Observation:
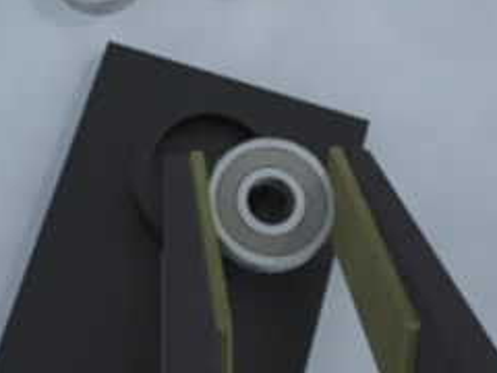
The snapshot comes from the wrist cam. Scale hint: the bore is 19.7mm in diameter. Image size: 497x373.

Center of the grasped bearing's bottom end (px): [266, 208]
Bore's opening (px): [211, 170]
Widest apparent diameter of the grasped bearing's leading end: 129 px
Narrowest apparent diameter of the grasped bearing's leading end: 121 px
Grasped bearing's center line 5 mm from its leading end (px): [270, 202]
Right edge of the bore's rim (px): [271, 169]
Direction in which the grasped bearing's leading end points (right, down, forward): [0.05, 0.35, 0.93]
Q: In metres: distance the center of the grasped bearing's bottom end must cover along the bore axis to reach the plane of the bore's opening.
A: Unclear from nearly end-on: roughly 0.0000 to 0.0120 m. A look from the side would settle it.
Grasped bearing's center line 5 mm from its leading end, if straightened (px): [270, 202]
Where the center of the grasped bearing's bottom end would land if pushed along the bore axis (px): [261, 215]
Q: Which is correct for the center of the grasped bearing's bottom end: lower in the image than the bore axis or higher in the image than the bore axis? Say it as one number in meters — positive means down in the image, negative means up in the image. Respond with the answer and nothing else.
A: 0.0074
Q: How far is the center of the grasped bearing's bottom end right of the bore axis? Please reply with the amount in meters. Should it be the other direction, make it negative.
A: 0.0078
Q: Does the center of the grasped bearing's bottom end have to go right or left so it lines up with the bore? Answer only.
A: Left
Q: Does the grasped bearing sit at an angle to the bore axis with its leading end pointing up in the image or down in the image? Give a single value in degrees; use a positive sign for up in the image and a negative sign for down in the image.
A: 0
